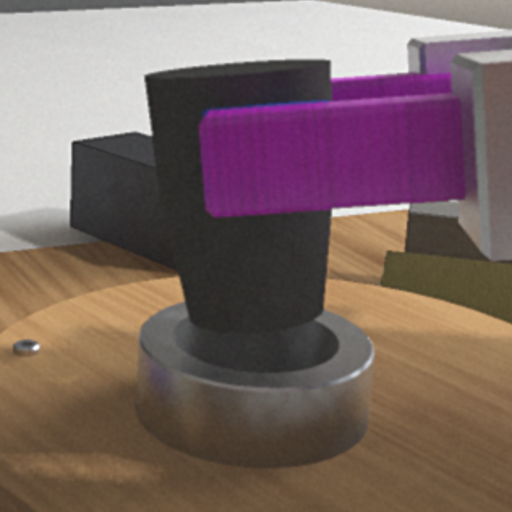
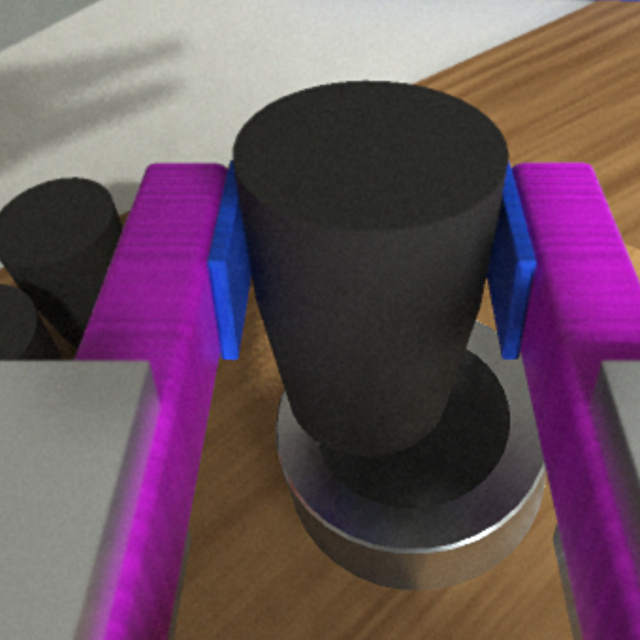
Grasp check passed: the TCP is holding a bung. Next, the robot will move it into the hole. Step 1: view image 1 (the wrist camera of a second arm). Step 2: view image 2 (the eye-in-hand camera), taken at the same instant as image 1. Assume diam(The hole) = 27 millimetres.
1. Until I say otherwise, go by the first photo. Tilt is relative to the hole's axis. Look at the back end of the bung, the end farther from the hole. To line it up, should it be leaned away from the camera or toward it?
Toward it

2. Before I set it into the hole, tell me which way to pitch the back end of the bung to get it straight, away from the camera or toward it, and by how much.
Toward the camera by 5°

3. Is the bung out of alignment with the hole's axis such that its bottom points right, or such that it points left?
Right

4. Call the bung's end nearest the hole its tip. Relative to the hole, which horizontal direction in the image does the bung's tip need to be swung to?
Left

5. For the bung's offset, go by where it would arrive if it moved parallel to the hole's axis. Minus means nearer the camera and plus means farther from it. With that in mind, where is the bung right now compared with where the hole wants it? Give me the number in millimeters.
-5.5 mm
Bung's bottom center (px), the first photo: [256, 312]
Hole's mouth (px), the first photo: [256, 337]
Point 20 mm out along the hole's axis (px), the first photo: [263, 219]
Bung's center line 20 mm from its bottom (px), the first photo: [246, 186]
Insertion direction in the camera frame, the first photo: [-0.05, 0.97, 0.24]
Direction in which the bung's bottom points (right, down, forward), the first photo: [0.08, 0.99, 0.14]
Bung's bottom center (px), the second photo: [367, 389]
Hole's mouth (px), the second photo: [411, 414]
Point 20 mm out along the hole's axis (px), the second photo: [403, 328]
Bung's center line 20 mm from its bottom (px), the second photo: [368, 277]
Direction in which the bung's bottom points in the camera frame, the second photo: [0.00, 0.79, 0.62]
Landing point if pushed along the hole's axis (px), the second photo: [371, 414]
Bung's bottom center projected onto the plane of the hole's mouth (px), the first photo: [253, 351]

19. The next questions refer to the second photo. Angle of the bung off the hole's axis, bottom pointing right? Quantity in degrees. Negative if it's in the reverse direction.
-6

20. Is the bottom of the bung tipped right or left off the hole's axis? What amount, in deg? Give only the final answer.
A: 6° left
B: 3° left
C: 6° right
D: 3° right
A
